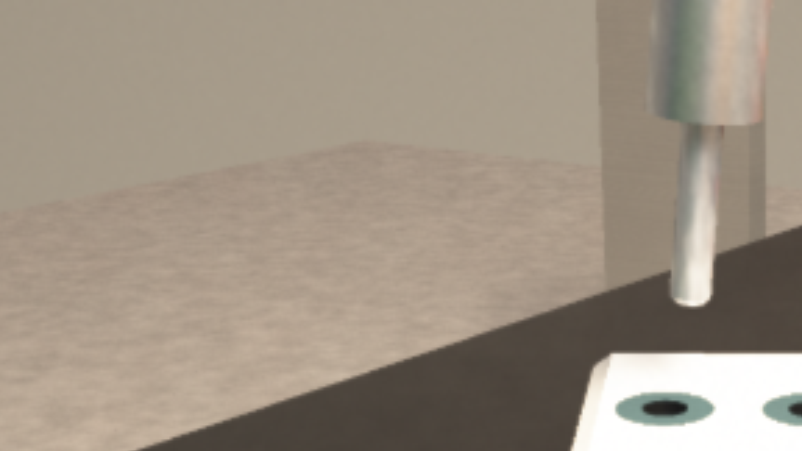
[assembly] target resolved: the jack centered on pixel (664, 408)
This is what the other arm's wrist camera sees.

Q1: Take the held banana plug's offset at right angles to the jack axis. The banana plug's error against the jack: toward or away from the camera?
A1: Away
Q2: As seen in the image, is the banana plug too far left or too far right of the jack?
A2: Too far right
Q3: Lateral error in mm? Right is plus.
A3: 2.4 mm
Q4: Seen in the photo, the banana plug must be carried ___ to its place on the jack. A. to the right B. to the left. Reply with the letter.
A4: B
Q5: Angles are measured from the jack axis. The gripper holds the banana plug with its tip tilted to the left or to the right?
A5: The tip is tilted to the left.
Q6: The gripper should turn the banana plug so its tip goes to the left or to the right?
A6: So the tip goes to the right.
